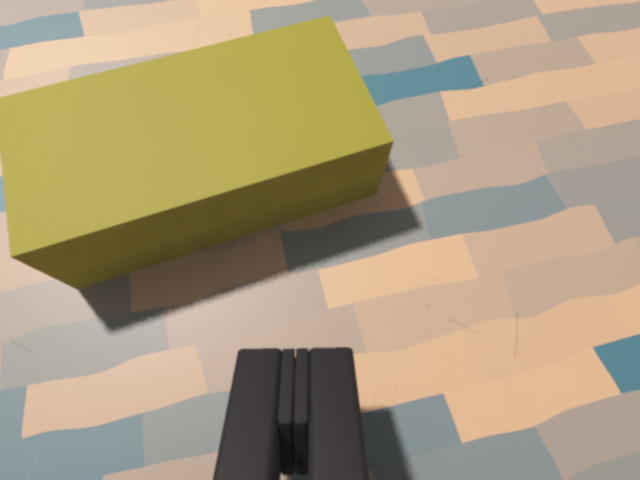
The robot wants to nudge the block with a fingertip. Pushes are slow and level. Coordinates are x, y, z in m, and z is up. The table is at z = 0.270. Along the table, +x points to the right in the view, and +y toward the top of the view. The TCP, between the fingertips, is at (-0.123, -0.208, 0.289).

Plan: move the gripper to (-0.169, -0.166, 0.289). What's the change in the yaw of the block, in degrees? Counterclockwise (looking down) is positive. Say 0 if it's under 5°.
-22

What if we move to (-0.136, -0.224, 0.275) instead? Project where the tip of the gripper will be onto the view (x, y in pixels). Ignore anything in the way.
(236, 450)
